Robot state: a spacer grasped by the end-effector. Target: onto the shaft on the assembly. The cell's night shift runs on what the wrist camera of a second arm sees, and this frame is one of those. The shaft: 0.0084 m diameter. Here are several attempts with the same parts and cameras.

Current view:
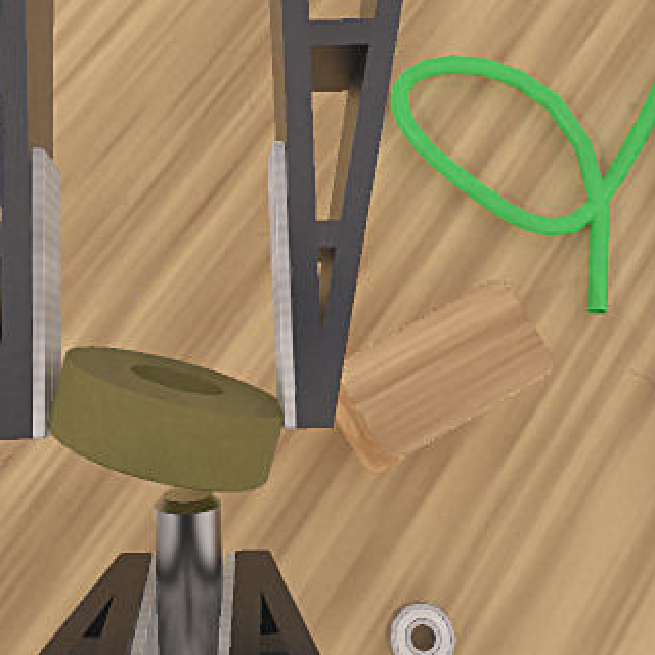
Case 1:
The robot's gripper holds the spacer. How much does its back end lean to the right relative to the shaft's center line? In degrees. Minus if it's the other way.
17

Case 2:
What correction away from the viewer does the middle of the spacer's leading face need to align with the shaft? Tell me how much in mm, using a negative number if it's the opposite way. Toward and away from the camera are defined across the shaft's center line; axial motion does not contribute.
-0.5

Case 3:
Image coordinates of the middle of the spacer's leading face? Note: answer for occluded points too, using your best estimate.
(158, 449)

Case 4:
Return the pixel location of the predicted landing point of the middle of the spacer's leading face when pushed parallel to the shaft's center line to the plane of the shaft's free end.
(160, 494)

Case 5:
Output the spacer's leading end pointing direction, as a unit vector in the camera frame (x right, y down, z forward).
[-0.26, 0.96, 0.02]

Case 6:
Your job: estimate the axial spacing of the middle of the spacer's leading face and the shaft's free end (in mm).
5.7 mm

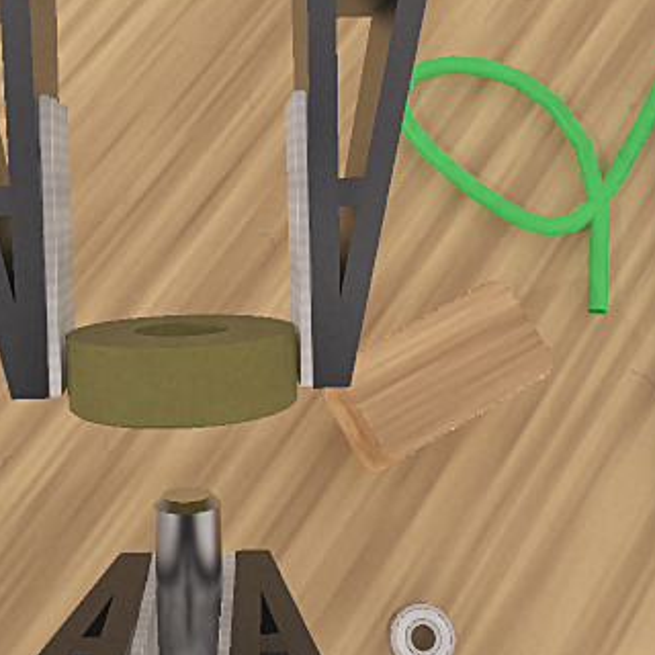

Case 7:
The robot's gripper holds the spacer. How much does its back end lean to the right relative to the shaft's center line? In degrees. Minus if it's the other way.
0

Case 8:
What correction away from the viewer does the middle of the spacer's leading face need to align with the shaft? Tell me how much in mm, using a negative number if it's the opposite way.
0.0

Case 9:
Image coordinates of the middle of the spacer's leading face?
(184, 401)

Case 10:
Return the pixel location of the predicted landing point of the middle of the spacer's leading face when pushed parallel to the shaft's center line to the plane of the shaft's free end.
(187, 494)

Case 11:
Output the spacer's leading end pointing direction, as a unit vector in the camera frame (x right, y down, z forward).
[0.03, 1.00, 0.05]

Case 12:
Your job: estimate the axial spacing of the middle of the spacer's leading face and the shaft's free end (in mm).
11.7 mm

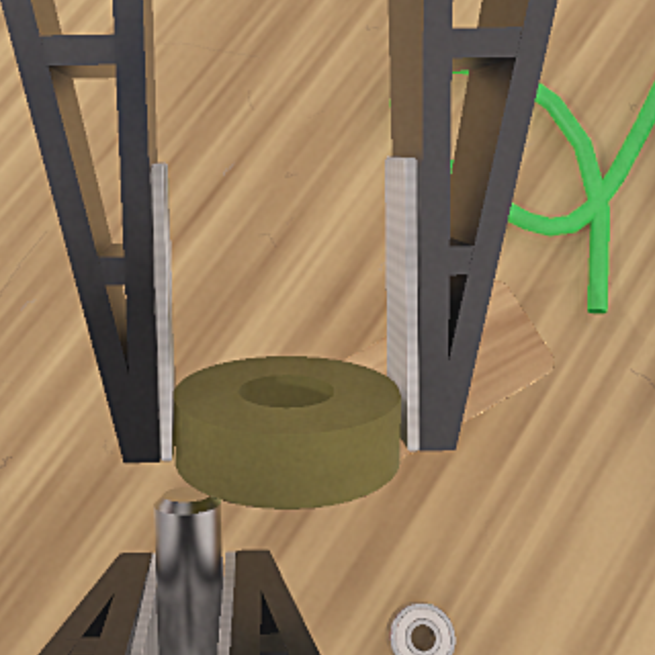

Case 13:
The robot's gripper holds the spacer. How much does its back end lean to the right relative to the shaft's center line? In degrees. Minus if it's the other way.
1

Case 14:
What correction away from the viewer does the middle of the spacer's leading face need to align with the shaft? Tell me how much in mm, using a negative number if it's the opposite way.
-1.2

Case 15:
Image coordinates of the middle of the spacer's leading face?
(287, 458)

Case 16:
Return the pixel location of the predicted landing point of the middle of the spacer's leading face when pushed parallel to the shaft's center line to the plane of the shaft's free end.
(287, 487)

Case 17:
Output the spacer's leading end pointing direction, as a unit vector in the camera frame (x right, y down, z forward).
[0.01, 0.98, 0.18]

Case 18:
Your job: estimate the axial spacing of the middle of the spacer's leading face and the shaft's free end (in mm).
3.7 mm

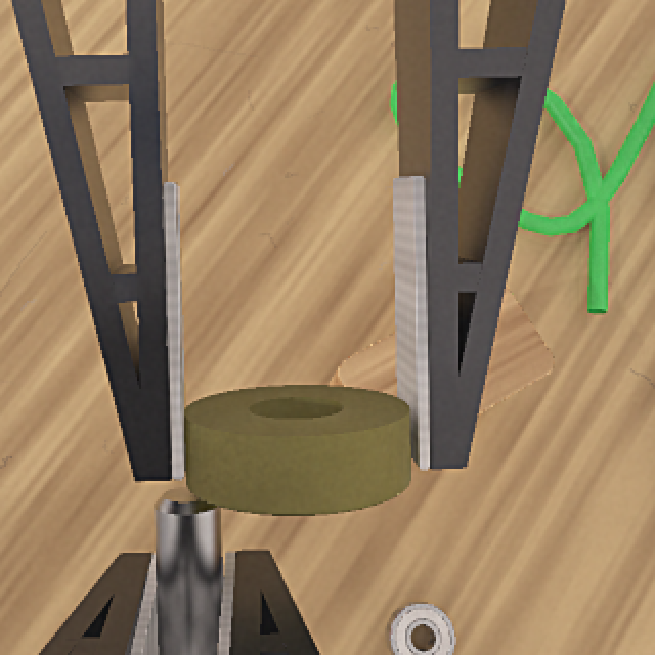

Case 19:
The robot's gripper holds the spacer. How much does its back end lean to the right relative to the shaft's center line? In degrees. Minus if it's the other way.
0

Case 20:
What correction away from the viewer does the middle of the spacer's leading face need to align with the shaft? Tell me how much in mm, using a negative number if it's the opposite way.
-0.8

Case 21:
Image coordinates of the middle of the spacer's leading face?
(298, 478)

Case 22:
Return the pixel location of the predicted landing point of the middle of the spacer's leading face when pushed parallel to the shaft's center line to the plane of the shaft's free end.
(298, 488)

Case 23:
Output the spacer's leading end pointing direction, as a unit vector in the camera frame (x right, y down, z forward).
[0.03, 1.00, 0.05]

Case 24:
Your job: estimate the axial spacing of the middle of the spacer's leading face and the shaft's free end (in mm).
1.2 mm

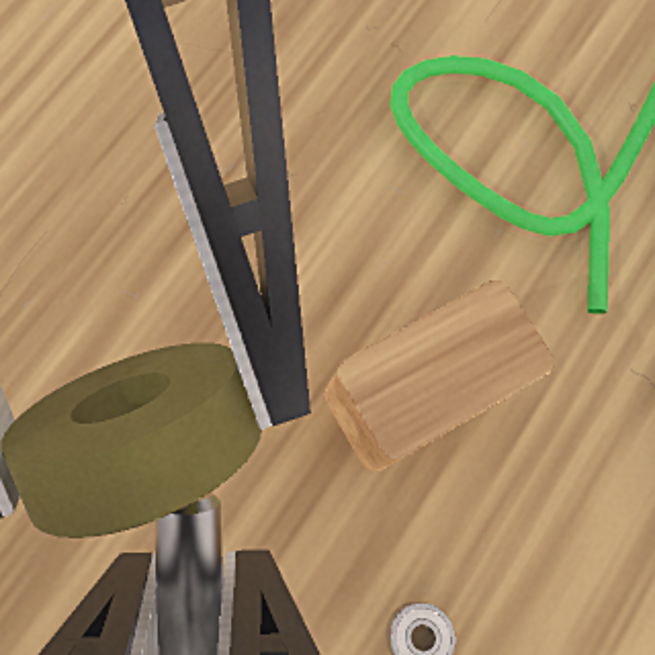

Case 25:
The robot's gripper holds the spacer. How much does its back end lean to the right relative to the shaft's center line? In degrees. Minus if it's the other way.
-17

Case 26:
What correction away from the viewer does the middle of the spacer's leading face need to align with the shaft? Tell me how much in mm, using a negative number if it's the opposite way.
7.8

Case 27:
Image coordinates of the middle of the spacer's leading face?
(146, 466)

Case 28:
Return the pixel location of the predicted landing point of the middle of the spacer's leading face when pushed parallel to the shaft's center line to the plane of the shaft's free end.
(148, 517)

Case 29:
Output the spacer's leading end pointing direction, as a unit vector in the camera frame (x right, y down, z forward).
[0.31, 0.93, 0.21]

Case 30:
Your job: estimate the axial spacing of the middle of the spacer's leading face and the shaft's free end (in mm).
6.0 mm

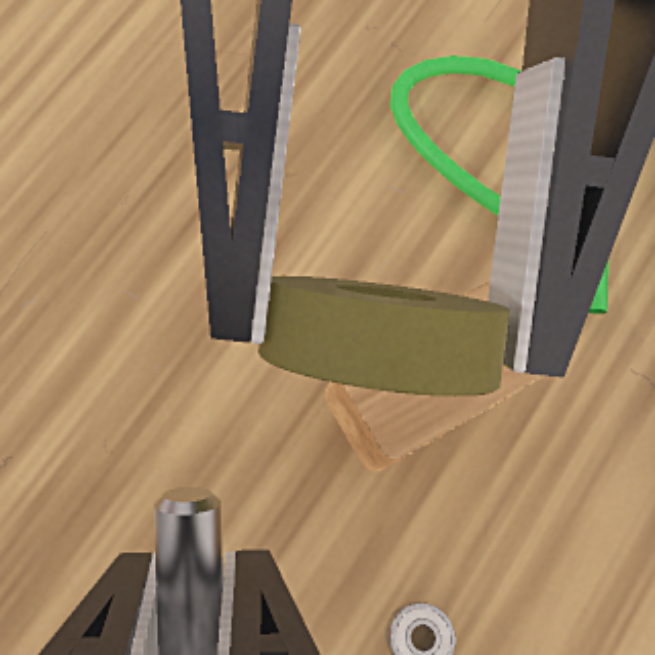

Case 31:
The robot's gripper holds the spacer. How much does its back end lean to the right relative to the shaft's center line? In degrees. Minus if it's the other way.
8

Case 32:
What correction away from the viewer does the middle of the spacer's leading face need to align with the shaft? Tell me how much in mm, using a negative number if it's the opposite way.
5.9

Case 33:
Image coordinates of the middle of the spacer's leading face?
(377, 368)

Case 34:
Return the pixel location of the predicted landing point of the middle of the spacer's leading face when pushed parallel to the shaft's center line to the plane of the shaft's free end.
(380, 506)

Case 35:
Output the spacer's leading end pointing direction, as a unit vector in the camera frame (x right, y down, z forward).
[-0.12, 0.99, 0.04]

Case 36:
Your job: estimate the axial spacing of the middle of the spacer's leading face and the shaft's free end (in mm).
16.3 mm

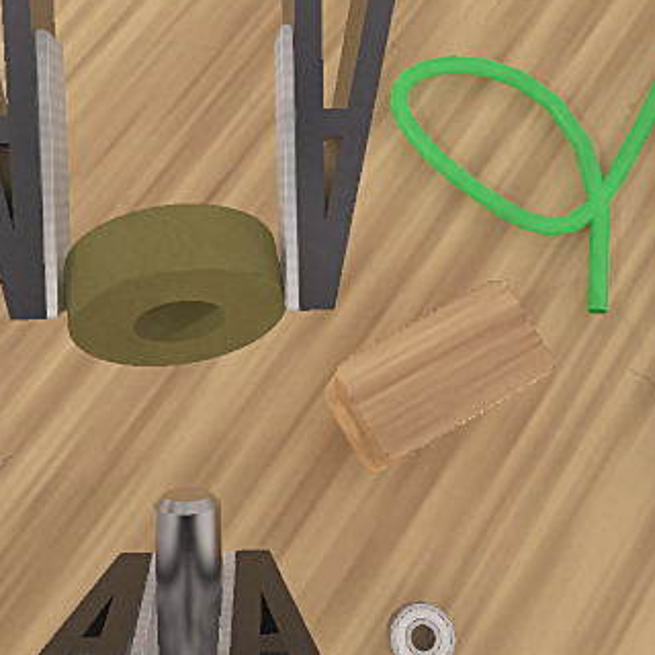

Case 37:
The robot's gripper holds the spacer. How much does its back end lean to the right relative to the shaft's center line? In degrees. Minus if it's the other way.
-5

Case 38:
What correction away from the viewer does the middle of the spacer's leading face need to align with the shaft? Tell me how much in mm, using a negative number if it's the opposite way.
-5.0

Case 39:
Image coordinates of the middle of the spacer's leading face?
(179, 322)

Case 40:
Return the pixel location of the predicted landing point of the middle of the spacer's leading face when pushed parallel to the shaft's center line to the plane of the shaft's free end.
(184, 482)

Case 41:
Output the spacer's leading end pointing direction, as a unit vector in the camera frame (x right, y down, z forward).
[0.16, 0.85, -0.50]

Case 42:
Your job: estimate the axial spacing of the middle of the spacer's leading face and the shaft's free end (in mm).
20.9 mm

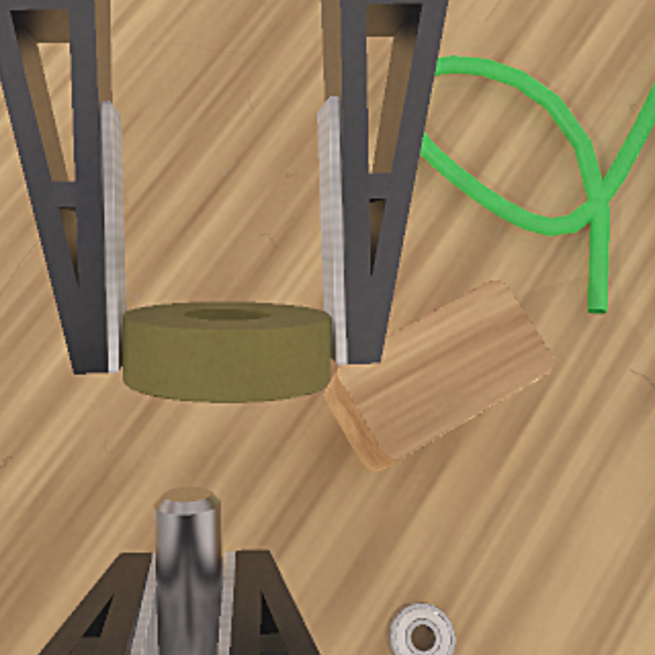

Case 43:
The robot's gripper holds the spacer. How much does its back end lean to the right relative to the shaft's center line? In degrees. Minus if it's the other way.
2

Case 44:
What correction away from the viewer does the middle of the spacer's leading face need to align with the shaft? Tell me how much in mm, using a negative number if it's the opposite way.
-11.4

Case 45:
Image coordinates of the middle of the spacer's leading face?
(226, 380)

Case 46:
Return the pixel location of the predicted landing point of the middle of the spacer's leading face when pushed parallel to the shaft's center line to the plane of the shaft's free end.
(229, 466)

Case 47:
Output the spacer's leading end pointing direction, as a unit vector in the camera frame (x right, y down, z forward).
[-0.01, 1.00, 0.05]

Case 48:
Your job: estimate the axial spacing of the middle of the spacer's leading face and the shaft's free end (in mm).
11.9 mm
